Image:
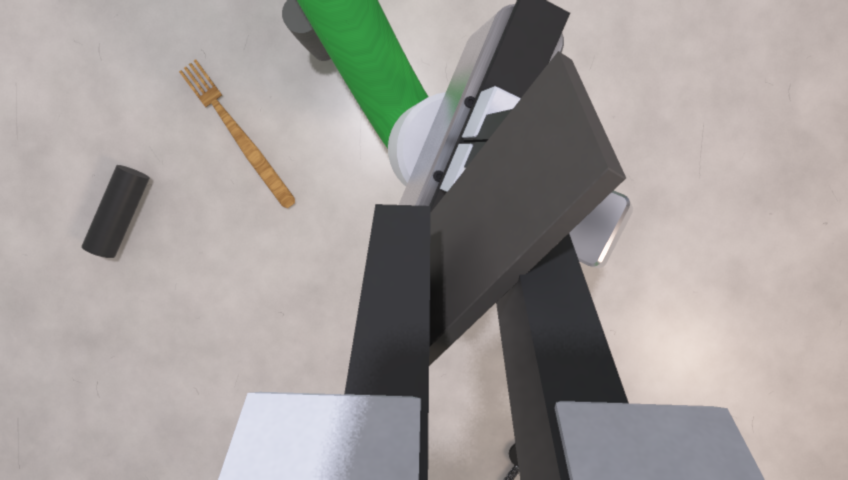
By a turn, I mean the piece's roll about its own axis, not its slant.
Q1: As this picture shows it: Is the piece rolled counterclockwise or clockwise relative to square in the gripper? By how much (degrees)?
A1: Clockwise, 29°
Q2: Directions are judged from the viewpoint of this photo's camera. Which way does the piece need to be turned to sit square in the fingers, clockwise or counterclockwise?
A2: Counterclockwise
